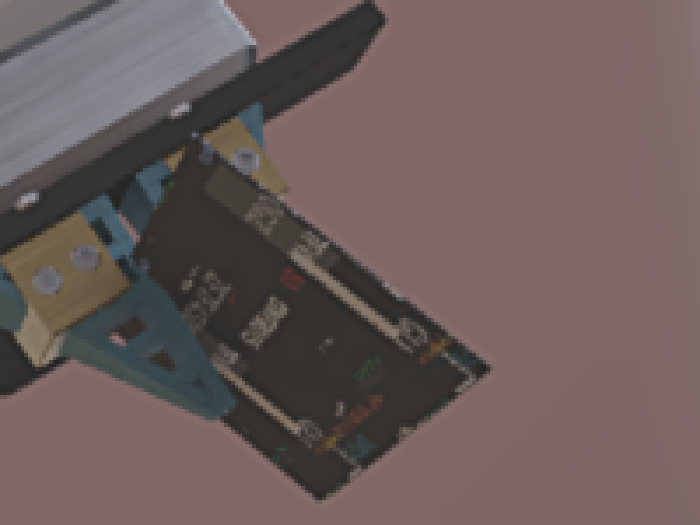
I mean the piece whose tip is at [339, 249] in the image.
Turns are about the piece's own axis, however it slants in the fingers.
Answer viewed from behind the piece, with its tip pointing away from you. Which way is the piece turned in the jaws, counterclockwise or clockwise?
clockwise
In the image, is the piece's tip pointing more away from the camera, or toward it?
toward
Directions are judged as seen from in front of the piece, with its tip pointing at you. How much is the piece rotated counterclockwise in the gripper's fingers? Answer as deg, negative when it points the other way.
16.5
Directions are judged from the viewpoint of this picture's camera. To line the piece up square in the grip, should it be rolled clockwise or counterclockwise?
clockwise
